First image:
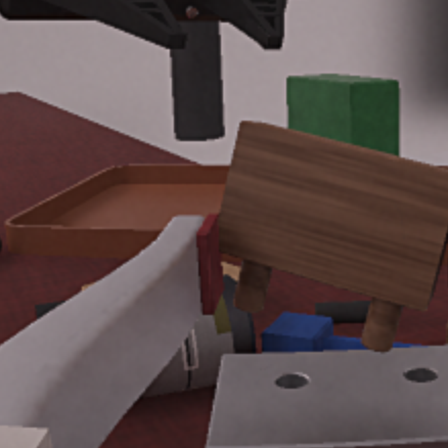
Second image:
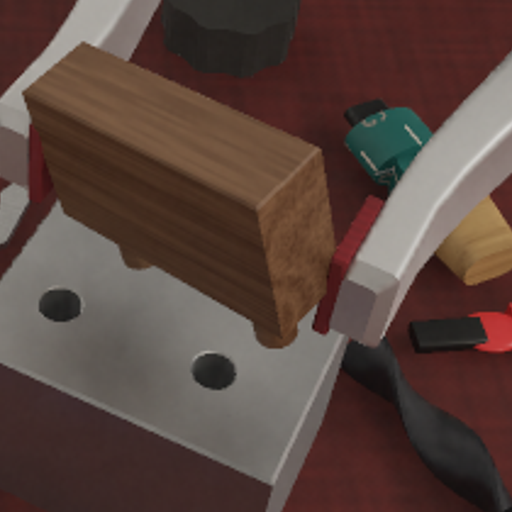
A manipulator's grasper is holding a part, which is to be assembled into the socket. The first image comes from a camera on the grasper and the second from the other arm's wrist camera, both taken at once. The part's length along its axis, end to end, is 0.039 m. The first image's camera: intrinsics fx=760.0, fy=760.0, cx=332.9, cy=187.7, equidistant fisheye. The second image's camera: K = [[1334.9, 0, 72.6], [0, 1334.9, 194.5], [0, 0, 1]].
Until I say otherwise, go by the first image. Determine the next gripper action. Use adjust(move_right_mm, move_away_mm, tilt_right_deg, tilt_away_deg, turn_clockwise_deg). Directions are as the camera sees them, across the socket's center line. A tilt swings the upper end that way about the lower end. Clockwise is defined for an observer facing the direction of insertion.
adjust(9.7, 3.7, -15, -6, -18)
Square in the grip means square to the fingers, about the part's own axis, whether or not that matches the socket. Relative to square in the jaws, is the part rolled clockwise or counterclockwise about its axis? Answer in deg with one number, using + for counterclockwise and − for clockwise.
-13.7
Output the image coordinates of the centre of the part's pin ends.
x=310, y=328
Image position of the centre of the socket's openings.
x=356, y=377
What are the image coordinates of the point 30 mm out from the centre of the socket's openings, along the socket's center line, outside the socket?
x=355, y=247
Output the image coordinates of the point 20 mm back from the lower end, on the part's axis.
x=332, y=236
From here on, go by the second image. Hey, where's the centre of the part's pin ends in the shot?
x=207, y=294
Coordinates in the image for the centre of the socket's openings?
x=135, y=336
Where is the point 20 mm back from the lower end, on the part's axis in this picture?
x=185, y=208
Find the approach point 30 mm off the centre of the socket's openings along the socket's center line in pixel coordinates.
x=151, y=216
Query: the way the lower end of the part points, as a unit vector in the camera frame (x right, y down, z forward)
[0.23, 0.69, 0.69]
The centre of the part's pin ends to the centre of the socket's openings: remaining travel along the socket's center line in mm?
13.7 mm
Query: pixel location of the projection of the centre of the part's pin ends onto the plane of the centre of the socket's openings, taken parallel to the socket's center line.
x=197, y=345
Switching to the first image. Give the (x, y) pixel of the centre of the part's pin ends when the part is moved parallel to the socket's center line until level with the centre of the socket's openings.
x=312, y=386
